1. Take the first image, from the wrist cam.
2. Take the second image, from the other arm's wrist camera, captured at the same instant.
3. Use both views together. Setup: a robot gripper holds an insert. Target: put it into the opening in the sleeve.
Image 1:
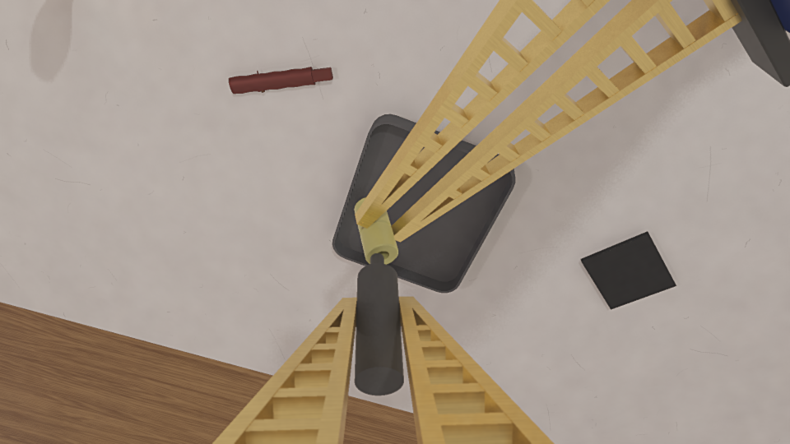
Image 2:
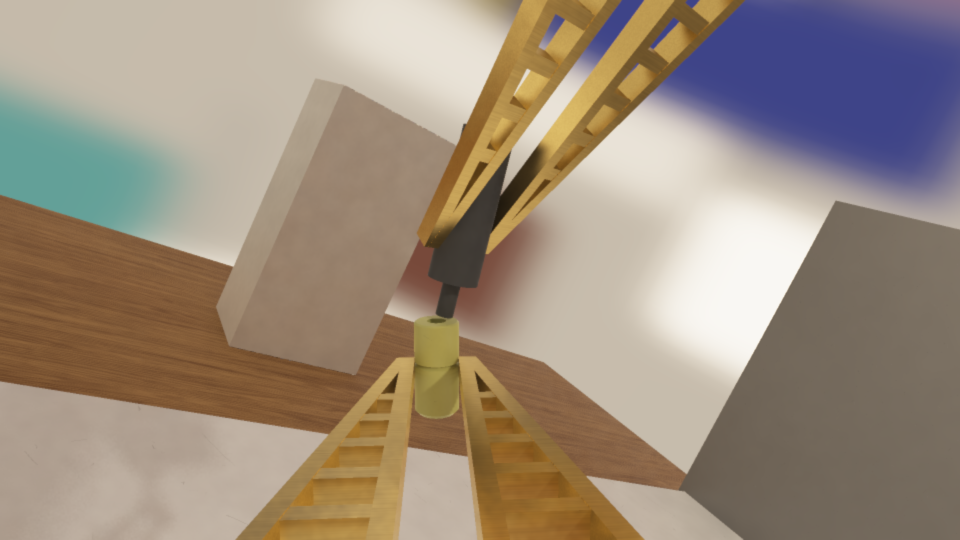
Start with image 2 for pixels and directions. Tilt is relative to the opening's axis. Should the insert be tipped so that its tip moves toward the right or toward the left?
Its tip should move toward the right.

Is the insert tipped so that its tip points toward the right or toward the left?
Its tip points toward the left.

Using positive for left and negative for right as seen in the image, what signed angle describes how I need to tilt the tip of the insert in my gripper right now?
-14°

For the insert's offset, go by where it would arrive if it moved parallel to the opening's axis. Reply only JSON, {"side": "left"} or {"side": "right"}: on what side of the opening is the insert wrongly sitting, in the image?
{"side": "right"}

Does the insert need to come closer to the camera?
Yes.

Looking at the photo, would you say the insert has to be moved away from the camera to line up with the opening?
No

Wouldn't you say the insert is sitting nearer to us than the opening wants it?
No
